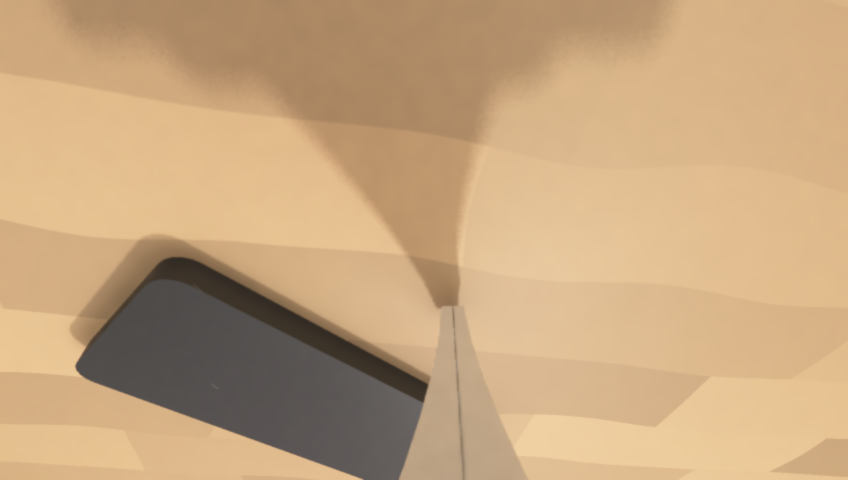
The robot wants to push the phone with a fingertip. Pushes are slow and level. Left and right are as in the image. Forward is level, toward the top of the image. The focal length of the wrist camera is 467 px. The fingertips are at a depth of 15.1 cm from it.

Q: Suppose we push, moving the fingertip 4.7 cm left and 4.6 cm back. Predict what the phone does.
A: It slides along with almost no turn.

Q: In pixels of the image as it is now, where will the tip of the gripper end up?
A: (327, 391)

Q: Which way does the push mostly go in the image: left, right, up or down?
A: left

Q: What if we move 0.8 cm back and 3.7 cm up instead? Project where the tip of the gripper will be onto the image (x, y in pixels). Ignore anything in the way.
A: (456, 442)
